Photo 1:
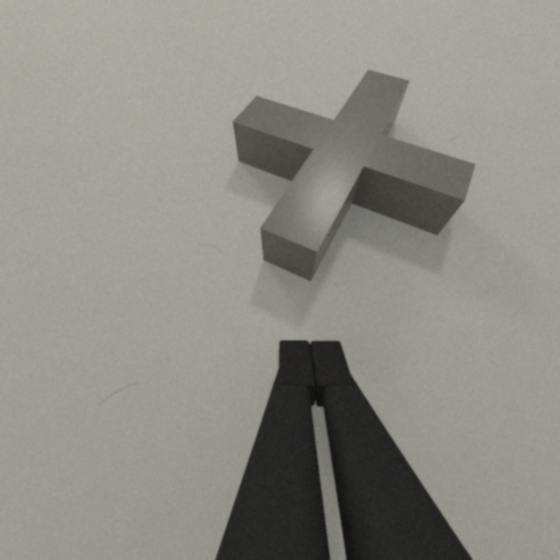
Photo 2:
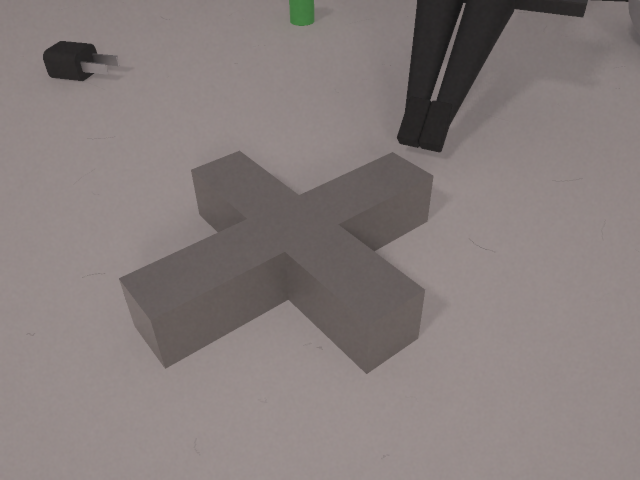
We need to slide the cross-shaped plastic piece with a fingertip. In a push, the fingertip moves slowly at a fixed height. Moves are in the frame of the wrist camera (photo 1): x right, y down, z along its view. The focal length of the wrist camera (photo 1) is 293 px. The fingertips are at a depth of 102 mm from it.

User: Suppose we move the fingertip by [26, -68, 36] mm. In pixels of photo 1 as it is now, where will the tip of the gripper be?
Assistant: [356, 187]

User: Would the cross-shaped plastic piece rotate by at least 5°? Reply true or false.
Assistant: false
